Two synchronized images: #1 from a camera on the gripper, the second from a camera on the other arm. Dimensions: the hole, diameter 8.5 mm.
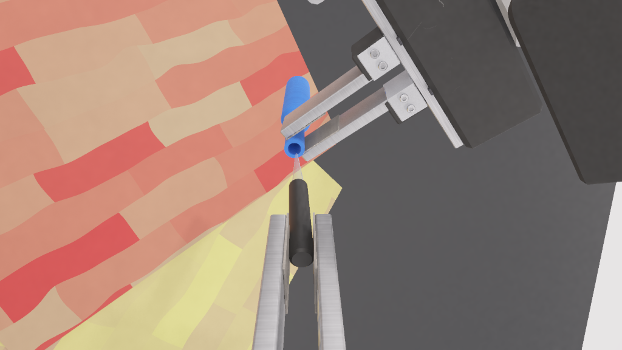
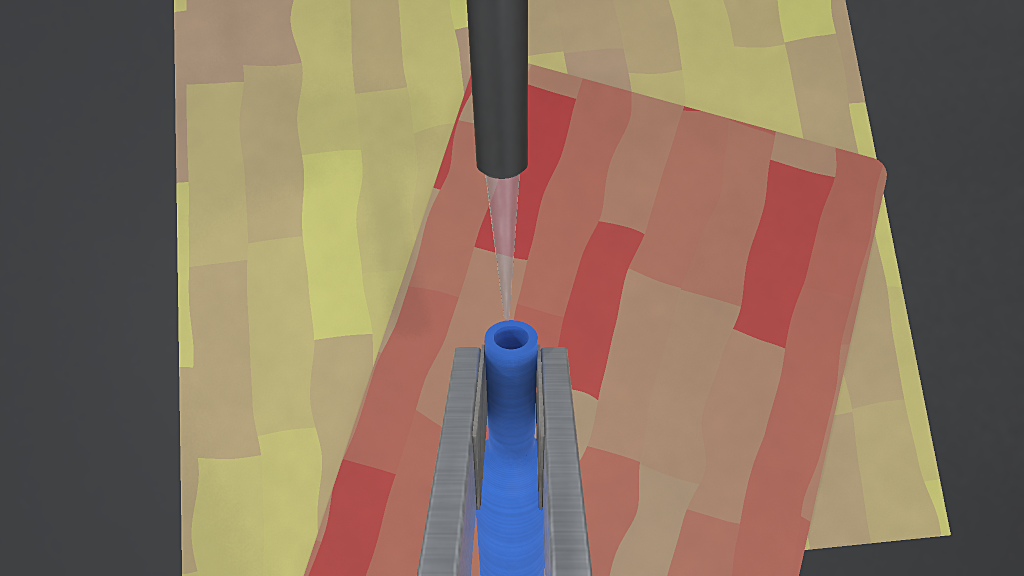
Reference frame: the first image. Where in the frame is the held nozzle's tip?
(296, 154)

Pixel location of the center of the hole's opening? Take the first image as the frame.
(294, 149)

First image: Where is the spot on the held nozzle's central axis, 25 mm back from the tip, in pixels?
(297, 174)

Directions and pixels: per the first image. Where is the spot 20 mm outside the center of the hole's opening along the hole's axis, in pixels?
(293, 164)

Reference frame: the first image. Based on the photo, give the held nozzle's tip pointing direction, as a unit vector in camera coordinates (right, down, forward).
[-0.07, -0.48, 0.87]

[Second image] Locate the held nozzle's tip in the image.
(506, 316)

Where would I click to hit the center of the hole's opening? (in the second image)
(511, 337)

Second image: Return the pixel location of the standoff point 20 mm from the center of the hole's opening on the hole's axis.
(510, 269)

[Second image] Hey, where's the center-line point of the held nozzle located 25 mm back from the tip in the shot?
(504, 226)

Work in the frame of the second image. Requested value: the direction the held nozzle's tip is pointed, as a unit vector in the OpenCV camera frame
[0.01, 0.77, 0.63]

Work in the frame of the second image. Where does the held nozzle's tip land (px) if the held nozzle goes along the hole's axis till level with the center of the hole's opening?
(507, 340)

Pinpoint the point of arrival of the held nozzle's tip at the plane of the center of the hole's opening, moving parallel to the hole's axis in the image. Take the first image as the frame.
(296, 149)

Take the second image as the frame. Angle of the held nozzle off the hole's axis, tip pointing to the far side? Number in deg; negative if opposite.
+2

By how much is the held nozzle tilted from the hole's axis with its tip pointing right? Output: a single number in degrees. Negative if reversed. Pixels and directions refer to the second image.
+1

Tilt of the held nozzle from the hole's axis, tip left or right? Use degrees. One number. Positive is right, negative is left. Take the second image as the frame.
+1

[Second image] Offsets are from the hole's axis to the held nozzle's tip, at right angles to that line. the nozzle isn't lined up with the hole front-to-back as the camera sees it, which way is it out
forward, toward the camera

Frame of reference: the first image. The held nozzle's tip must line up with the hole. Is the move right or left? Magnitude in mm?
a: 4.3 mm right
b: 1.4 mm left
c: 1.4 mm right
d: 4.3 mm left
b

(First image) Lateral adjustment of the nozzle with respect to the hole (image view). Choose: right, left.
Left
